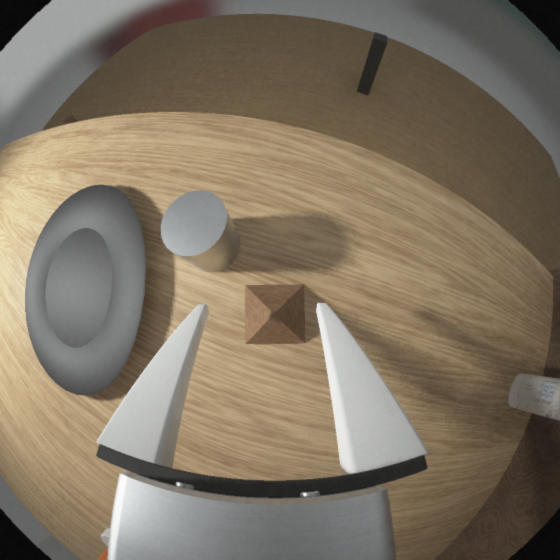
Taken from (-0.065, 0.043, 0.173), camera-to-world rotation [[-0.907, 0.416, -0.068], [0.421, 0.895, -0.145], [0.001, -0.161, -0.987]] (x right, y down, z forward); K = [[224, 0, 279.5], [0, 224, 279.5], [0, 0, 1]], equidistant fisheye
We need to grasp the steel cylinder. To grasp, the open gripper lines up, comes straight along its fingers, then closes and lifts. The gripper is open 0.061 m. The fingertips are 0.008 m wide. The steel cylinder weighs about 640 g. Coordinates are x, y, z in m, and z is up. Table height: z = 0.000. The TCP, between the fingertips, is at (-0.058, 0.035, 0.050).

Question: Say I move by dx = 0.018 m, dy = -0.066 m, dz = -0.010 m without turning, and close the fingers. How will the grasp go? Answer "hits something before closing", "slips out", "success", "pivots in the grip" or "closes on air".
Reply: success

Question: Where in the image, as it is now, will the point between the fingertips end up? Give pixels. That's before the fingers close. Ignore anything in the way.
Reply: (198, 228)

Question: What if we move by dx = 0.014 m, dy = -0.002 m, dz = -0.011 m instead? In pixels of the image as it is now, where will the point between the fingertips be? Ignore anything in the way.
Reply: (240, 315)

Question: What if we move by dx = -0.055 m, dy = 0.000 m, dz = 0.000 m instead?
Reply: (348, 267)

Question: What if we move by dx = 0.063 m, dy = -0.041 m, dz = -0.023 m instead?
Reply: (161, 291)

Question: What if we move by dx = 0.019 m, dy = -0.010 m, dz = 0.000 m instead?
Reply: (224, 305)

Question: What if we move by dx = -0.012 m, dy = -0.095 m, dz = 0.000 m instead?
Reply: (222, 170)

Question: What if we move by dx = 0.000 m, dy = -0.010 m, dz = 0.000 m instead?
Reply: (254, 292)

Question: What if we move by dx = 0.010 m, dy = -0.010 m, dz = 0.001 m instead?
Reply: (236, 300)
